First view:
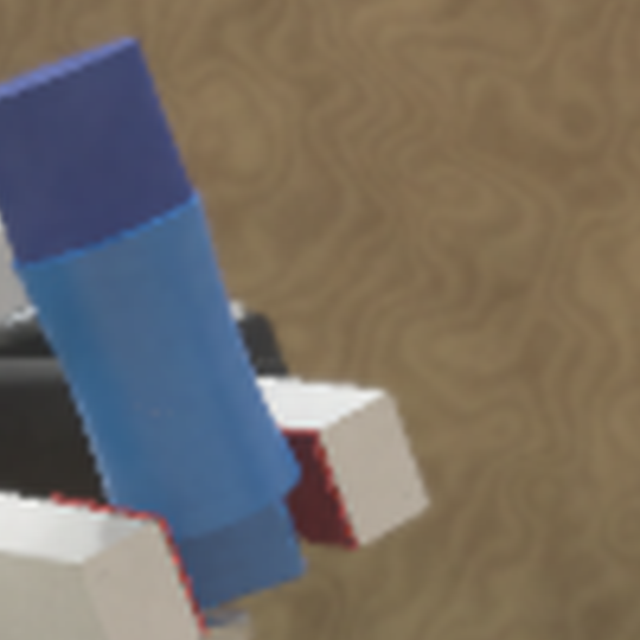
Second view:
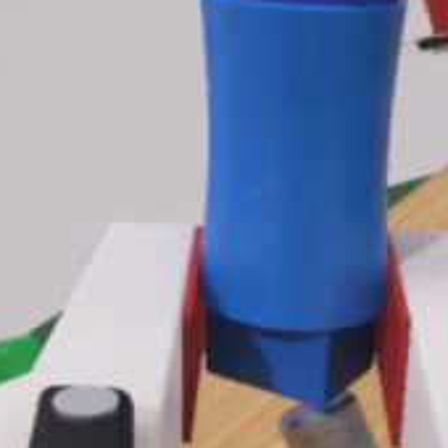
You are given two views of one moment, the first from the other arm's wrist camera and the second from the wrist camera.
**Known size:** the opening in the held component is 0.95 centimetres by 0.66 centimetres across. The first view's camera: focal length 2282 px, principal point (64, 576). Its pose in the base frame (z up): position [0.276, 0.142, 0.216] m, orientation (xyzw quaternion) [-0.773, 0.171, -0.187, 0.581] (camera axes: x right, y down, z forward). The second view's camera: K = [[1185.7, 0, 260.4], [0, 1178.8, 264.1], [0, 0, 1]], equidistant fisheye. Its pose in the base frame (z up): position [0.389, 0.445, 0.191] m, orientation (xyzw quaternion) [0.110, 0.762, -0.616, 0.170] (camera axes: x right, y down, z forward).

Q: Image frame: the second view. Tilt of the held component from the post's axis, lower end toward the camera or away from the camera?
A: away
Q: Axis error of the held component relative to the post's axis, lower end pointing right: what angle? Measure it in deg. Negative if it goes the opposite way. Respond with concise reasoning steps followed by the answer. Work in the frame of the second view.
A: Lower end at (289, 370)
30 mm back along its center line: (300, 86)
If it were straight, that would be at (171, 103)
The difference has a component of 121.7 px right
At about 10.35 px/mm, that's 121.7 / 10.35 = 11.8 mm
Its rear end leans asin(11.8 / 30) = 23° that way, so its lower end points left
Answer: -23
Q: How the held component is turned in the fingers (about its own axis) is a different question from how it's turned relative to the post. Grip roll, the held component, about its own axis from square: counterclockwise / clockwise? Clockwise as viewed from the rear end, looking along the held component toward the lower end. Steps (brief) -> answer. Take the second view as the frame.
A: Across its lower end, its midline runs from (232, 353) to (350, 388)
Square in the fingers, that would run from (221, 368) to (358, 372)
So it's rolled about 31° clockwise
Answer: clockwise
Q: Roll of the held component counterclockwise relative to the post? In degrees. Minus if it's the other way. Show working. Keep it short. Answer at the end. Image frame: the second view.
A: Across its lower end, its midline runs from (232, 353) to (350, 388)
Matched to the post, that would run from (221, 368) to (358, 372)
So it's rolled about 31° clockwise
Answer: -31
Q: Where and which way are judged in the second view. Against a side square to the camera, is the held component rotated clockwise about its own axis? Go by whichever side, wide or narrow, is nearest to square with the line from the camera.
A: yes
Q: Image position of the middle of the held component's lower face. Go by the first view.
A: (237, 580)
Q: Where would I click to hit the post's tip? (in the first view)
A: (214, 610)
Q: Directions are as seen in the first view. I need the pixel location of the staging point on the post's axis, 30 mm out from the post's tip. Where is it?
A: (246, 324)
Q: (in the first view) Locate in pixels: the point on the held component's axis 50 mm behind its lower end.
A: (63, 121)
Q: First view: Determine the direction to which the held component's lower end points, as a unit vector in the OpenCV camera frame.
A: [0.36, 0.88, 0.30]
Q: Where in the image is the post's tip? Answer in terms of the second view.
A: (313, 404)
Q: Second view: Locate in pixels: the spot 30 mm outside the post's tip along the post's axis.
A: (195, 135)
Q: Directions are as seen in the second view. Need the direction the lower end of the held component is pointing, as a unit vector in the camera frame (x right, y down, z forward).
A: [-0.02, 0.93, 0.37]
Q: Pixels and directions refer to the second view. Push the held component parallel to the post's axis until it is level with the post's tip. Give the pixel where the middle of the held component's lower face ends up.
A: (304, 402)
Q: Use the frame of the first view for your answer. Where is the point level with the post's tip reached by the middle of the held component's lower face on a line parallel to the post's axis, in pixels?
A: (233, 615)
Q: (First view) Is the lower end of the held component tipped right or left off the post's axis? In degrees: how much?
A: right, 26 degrees
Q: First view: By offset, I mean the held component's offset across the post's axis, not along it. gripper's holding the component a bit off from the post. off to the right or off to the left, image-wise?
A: to the right
